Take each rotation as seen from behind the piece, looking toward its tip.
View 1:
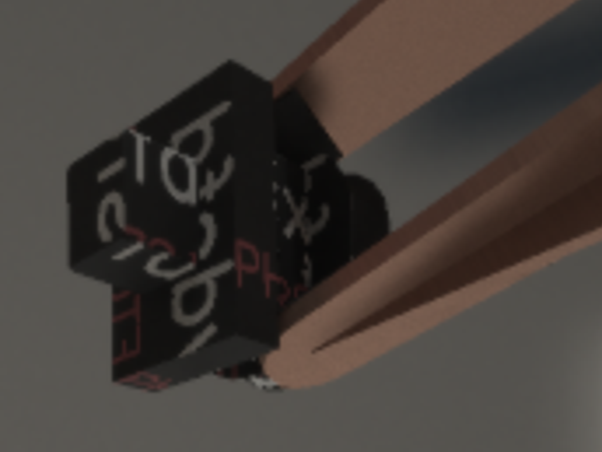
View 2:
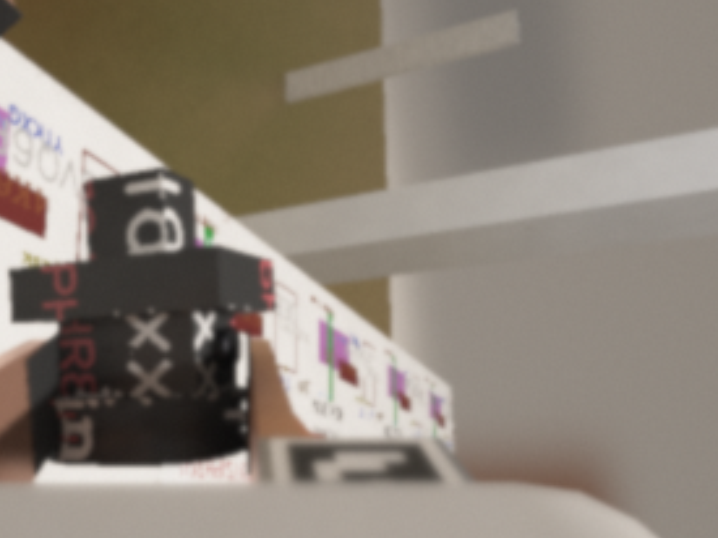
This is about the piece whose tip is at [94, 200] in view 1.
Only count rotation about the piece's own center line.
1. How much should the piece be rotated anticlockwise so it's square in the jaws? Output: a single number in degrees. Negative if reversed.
-22.9

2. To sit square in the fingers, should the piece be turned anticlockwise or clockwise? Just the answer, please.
clockwise
